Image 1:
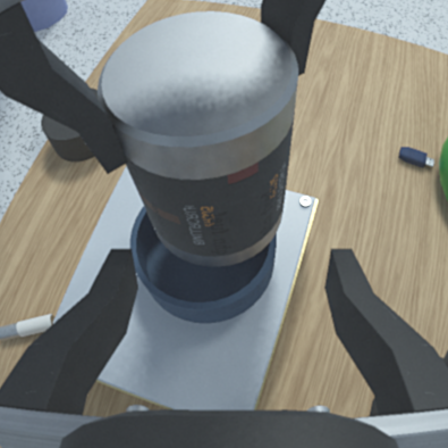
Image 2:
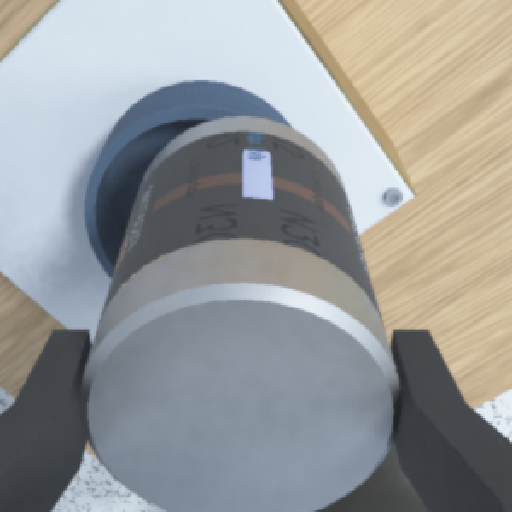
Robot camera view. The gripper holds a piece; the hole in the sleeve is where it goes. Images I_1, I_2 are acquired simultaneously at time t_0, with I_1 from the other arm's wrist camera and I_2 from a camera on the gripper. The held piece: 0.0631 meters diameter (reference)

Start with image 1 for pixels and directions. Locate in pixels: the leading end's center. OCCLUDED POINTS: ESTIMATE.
(217,207)
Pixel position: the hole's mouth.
(202,237)
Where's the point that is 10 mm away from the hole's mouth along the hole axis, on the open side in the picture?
(199,227)
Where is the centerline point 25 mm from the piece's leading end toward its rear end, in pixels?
(212,177)
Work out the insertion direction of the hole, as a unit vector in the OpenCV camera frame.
[0.04, 0.37, 0.93]
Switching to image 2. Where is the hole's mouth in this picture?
(201,225)
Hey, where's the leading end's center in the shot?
(242,221)
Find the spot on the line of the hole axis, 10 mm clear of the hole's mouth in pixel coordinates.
(199,240)
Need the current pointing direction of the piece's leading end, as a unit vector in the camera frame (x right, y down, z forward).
[0.00, -0.61, 0.79]
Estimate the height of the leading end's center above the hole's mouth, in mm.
8.4
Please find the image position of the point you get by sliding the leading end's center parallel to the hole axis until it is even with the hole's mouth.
(242,208)
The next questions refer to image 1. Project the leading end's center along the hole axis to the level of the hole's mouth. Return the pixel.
(218,215)
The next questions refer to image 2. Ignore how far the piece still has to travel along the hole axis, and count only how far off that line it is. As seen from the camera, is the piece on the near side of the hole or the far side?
near
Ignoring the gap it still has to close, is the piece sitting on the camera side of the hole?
Yes
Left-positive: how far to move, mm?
12.5 mm
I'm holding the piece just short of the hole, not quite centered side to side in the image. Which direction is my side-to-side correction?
Leftward.
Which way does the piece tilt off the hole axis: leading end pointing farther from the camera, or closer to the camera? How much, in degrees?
0°
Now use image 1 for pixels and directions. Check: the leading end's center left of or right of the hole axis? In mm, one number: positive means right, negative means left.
10.1
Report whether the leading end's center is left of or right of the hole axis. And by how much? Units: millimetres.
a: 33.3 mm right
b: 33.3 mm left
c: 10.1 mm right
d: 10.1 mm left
c
